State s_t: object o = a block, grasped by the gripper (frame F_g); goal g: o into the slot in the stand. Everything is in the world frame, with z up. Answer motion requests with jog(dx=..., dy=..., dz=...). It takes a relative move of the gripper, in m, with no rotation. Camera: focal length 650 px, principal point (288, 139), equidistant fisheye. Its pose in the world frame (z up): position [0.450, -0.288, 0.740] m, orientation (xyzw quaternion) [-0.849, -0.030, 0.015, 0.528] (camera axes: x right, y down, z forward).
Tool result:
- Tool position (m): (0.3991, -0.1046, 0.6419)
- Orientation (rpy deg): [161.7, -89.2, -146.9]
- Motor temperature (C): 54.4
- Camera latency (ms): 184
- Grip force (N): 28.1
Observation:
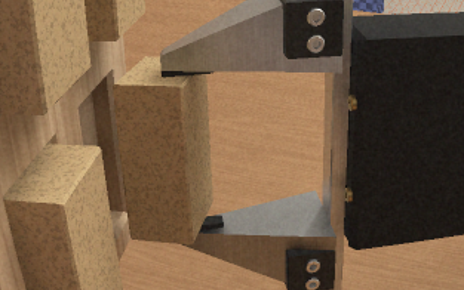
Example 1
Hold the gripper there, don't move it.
jog(dx=0.0000, dy=0.0000, dz=0.0000)
